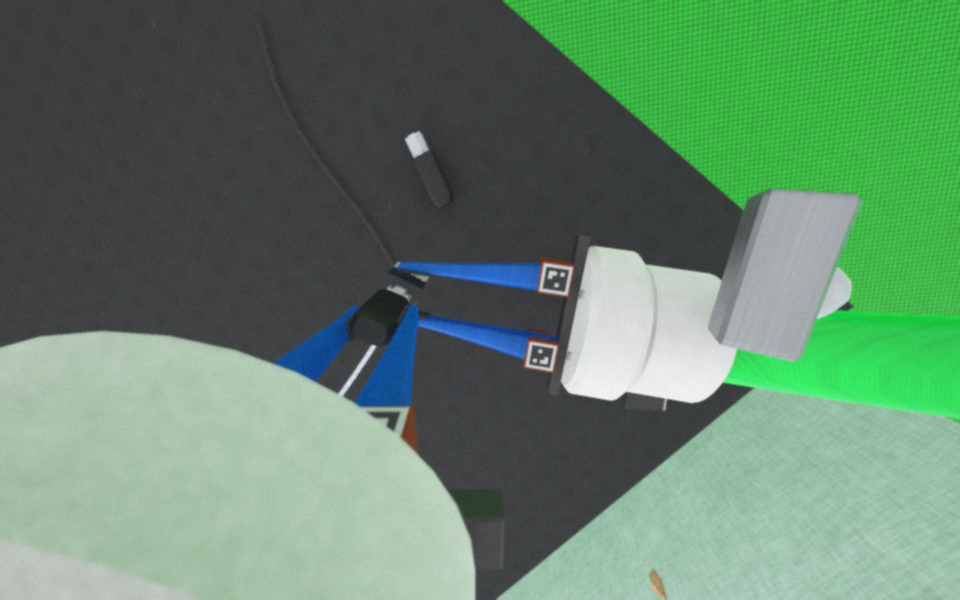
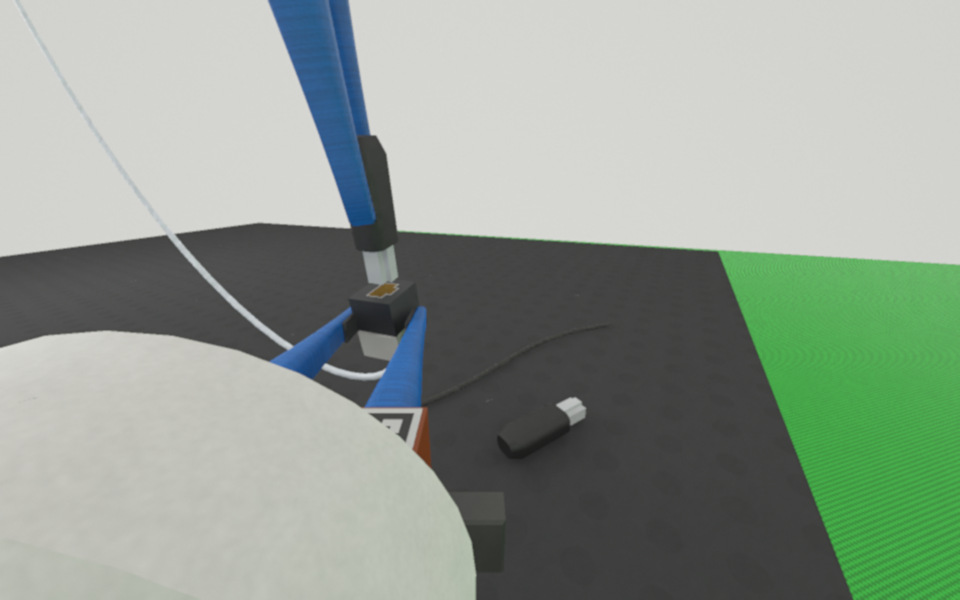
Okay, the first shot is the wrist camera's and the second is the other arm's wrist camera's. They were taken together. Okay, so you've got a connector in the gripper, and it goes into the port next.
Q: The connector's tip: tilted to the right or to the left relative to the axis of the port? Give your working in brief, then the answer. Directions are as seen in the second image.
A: Tip at (383, 278)
50 mm back along its center line: (360, 149)
If it were straight, that would be at (354, 149)
The difference has a component of 5.7 px to the right
At about 2.98 px/mm, that's 5.7 / 2.98 = 1.9 mm
Its back end leans asin(1.9 / 50) = 2° that way, so its tip points to the left
Answer: Left

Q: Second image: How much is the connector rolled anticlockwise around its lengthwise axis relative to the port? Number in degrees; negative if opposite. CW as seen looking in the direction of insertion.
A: 3

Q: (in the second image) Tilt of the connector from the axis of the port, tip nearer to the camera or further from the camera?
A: Further
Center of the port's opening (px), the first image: (397, 296)
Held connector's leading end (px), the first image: (396, 297)
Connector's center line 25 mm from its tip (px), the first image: (386, 310)
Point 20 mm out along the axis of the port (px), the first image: (389, 308)
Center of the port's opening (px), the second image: (382, 289)
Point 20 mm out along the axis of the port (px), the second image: (372, 246)
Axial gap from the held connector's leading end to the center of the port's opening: 5.8 mm
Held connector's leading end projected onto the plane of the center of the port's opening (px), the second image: (386, 290)
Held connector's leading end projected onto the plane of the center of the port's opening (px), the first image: (398, 294)
